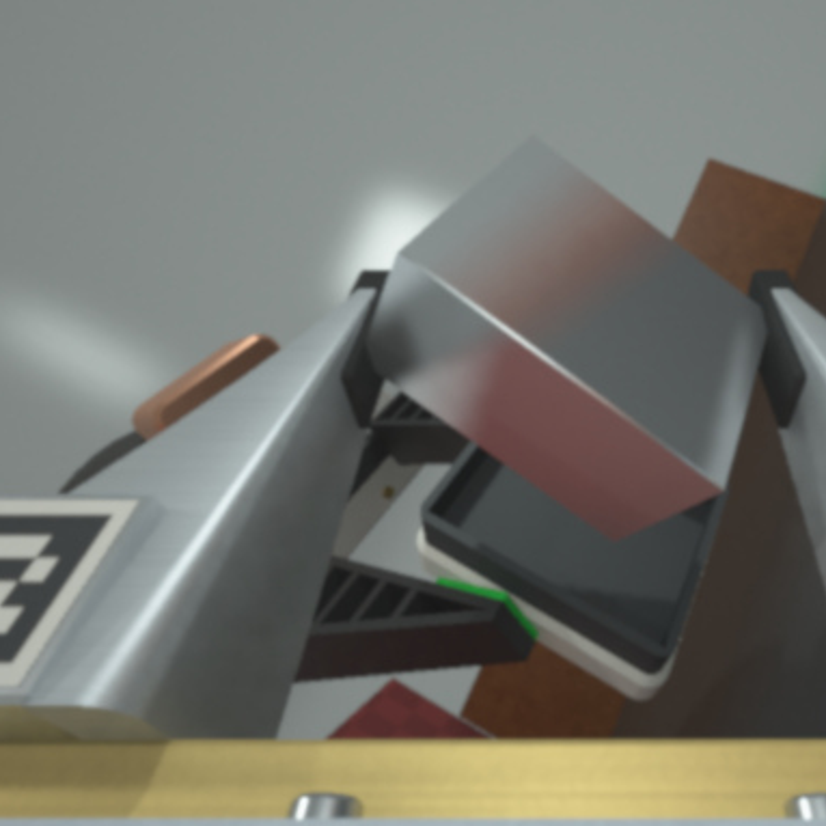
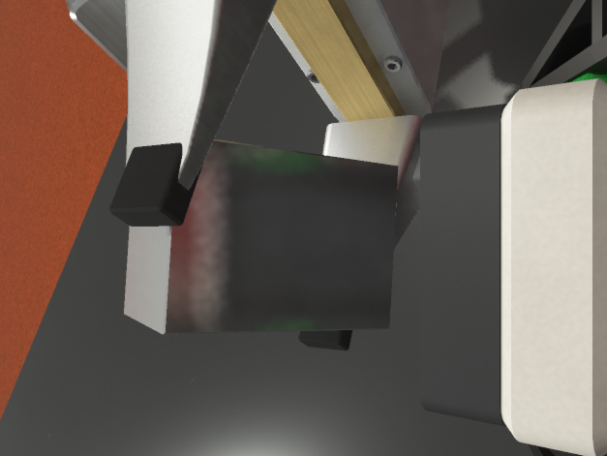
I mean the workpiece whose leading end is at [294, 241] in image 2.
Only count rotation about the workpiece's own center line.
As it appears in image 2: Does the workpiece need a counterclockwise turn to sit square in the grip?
no

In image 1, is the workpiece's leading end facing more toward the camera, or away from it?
away
